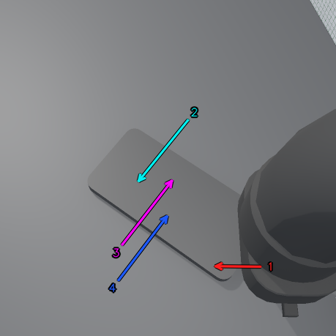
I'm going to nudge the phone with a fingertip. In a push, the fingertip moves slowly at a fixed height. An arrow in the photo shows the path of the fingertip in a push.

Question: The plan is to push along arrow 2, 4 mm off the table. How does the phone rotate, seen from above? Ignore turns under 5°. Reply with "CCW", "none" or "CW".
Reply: CCW
